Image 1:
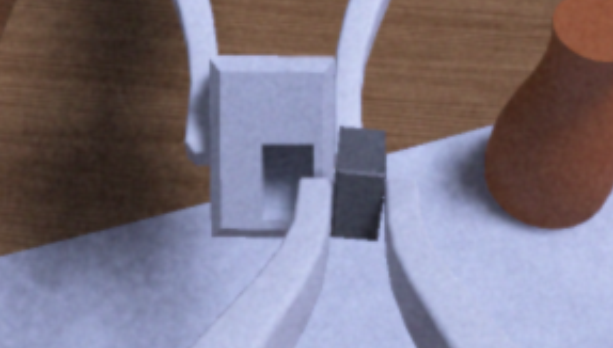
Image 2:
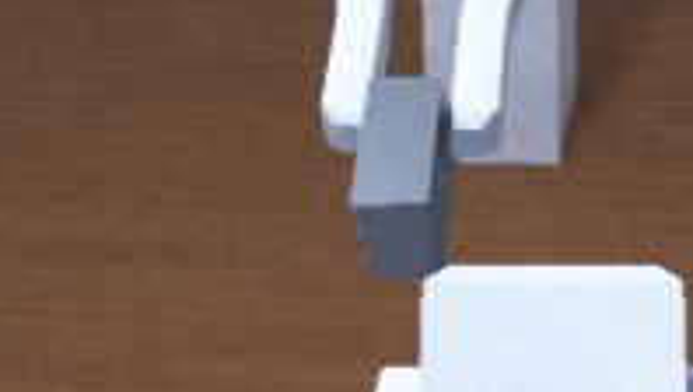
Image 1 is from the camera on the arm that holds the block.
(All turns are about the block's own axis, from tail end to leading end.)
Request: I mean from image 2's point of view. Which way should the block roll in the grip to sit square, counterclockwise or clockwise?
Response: Clockwise
